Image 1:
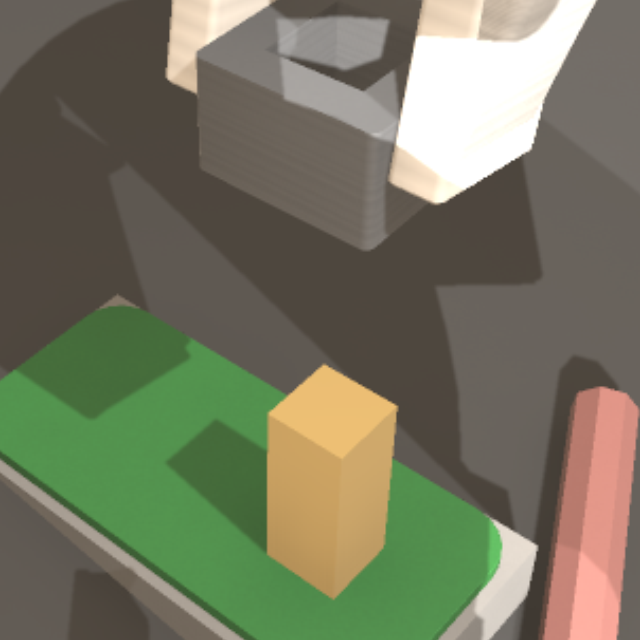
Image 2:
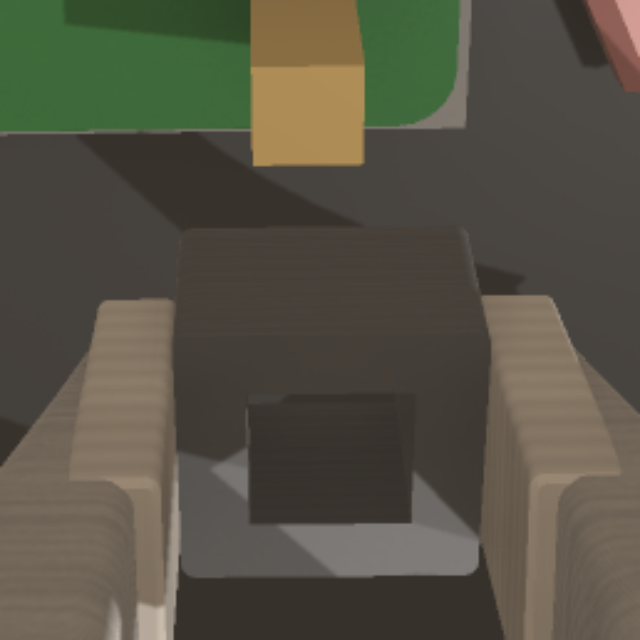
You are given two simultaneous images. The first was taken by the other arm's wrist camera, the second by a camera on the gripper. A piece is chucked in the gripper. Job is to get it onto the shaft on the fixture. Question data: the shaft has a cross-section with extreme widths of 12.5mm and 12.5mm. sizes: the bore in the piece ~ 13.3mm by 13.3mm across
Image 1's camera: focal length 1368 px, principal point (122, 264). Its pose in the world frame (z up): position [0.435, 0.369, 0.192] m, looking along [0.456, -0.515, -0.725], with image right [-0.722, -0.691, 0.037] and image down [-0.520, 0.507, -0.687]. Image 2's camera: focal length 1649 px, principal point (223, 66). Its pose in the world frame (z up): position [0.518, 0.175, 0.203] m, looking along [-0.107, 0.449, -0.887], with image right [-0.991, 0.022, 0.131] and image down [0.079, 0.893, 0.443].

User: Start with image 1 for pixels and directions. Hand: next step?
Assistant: It's lined up and straight, so push it straight on.
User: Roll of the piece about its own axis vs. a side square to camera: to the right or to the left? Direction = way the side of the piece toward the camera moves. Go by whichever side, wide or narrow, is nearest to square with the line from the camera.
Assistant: Left
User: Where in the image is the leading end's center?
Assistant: (344, 159)
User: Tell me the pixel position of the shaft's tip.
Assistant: (332, 409)
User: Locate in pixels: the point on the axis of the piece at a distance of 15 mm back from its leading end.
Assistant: (350, 49)
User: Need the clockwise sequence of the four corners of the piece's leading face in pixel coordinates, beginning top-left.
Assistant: (195, 168), (325, 77), (494, 149), (367, 255)
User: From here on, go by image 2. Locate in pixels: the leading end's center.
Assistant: (322, 343)
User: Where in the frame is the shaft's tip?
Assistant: (307, 116)
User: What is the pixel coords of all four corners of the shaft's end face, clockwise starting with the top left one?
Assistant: (251, 67), (365, 65), (363, 164), (252, 165)
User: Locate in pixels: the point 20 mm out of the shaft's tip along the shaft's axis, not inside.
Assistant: (314, 210)
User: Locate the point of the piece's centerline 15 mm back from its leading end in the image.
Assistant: (330, 454)
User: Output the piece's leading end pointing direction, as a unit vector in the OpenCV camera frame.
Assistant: [0.01, -0.45, 0.89]
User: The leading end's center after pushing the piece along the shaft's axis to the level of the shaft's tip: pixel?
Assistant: (305, 114)
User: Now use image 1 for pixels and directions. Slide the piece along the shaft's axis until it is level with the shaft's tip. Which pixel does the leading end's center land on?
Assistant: (332, 408)
